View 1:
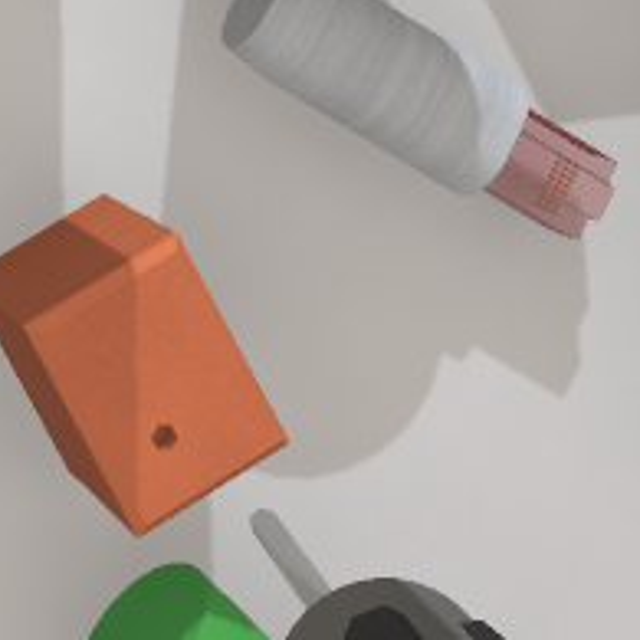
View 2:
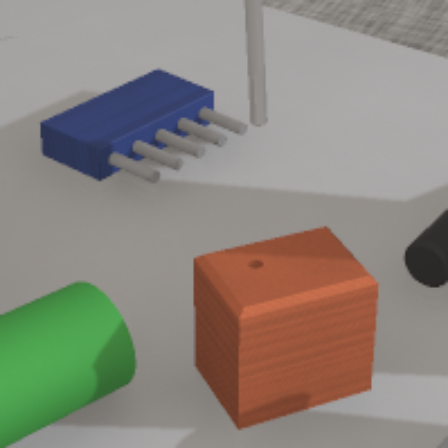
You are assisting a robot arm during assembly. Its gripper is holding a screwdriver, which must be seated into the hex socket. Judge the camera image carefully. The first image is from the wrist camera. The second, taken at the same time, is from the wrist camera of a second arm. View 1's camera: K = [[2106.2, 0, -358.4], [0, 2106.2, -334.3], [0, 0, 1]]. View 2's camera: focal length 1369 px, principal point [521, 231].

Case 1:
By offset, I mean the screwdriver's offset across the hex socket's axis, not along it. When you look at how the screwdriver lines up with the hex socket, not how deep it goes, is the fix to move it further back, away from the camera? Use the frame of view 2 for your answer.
No
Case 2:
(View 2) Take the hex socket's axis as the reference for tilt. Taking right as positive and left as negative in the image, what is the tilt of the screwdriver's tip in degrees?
3°
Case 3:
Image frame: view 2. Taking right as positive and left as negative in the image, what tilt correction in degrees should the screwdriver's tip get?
-3°
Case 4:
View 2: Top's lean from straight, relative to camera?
7° away from the camera.
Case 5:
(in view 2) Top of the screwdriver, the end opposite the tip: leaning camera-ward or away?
Away
